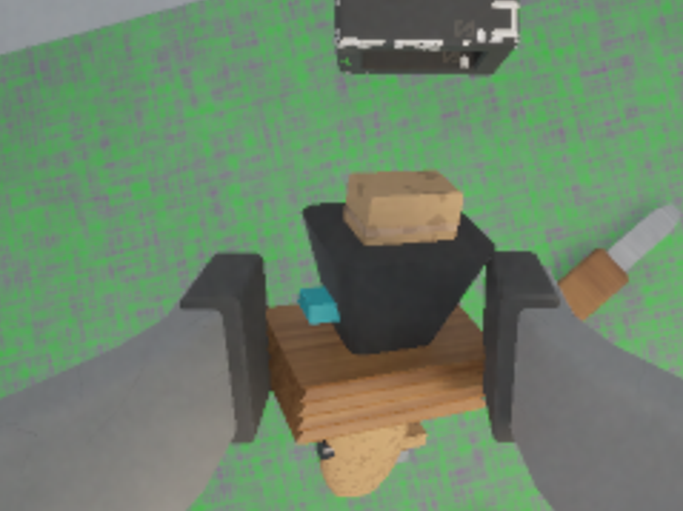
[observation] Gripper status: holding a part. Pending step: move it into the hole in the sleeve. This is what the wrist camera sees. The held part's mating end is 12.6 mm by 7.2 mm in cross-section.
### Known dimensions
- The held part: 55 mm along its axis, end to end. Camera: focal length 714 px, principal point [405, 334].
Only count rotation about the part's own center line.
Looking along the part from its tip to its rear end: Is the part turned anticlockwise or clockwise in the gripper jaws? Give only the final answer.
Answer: Anticlockwise
